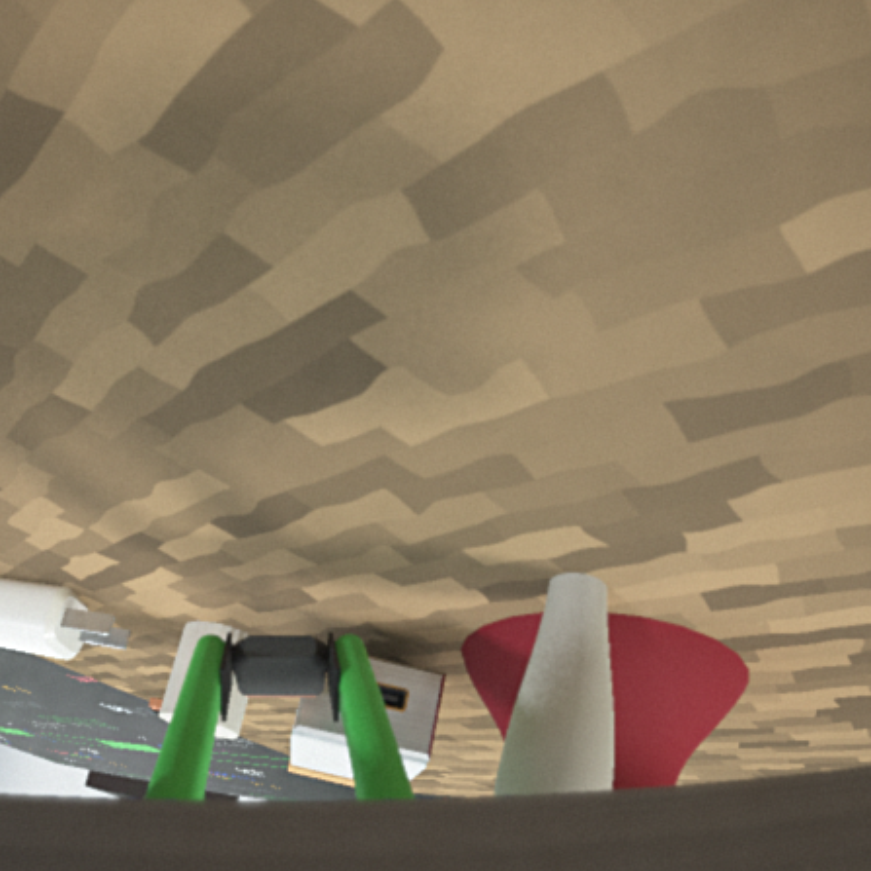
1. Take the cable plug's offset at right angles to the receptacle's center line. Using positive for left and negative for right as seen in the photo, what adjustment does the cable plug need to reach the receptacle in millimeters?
-23.2 mm

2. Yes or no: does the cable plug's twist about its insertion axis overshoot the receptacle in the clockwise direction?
No

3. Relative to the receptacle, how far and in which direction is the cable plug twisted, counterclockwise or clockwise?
It's twisted 14° counterclockwise.

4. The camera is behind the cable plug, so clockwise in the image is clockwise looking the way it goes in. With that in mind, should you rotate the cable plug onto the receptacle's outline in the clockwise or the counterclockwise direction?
Rotate it in the clockwise direction.
